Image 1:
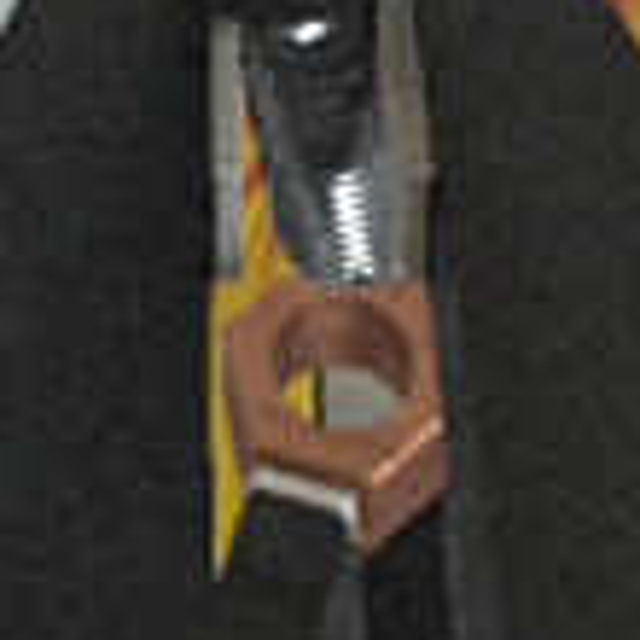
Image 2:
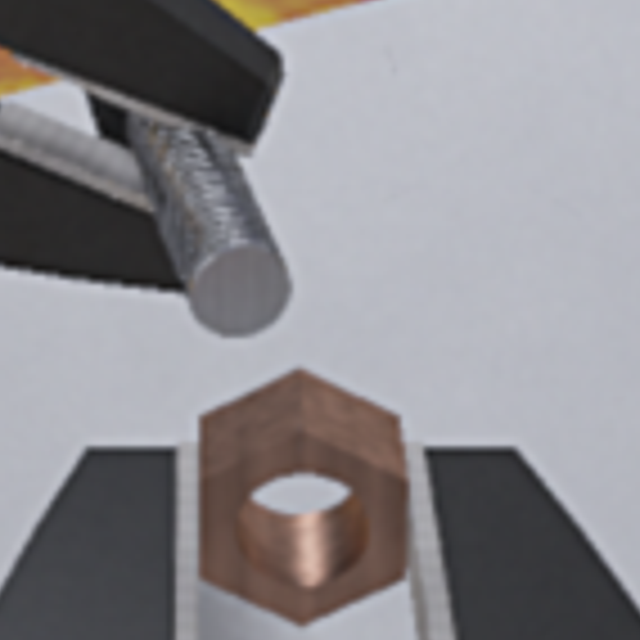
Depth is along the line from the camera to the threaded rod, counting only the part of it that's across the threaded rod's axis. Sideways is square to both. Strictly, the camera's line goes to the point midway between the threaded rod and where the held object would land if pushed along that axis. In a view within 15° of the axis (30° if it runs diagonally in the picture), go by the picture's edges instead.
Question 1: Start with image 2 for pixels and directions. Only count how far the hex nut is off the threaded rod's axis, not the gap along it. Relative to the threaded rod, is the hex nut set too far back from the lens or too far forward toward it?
Too far back from the lens, 2 mm.
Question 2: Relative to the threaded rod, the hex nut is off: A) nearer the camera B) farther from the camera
B
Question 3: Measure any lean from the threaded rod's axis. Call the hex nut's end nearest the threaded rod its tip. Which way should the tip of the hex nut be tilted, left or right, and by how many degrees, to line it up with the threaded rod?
Left, 12 degrees
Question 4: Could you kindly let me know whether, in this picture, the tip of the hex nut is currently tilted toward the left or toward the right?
The tip is tilted toward the right.
